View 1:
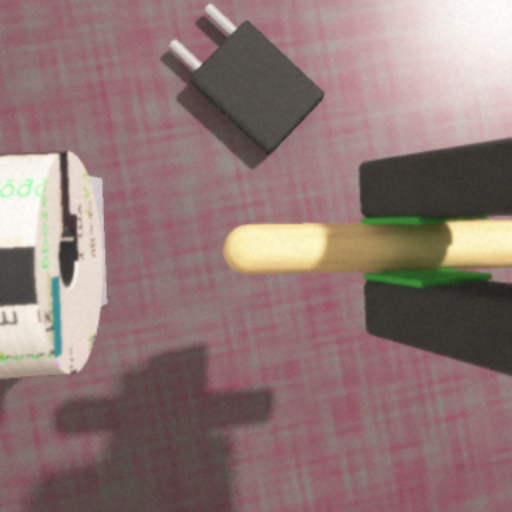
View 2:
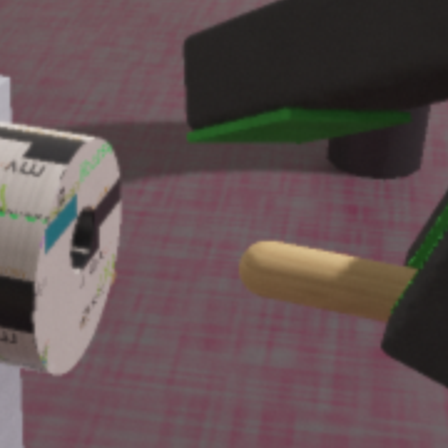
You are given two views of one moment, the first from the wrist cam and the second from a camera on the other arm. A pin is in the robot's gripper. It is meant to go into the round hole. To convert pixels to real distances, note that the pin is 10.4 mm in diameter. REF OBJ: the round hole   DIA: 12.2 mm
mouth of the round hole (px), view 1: [68, 257]
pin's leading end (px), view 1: [223, 250]
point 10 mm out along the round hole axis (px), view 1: [120, 255]
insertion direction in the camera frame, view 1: [-0.99, 0.04, -0.14]
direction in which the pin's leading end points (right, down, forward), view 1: [-0.99, 0.01, -0.14]
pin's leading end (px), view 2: [240, 263]
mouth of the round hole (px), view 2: [82, 238]
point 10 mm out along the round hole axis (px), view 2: [132, 248]
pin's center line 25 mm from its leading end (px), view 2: [374, 290]
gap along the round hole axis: 30.9 mm
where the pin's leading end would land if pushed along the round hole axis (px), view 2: [82, 234]
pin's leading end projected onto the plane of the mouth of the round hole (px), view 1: [67, 258]
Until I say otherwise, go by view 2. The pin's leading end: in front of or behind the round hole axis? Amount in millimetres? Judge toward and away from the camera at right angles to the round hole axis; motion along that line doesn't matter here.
in front, 0.5 mm
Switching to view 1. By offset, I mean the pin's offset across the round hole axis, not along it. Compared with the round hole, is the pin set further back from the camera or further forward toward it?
Further forward
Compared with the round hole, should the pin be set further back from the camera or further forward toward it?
Further back
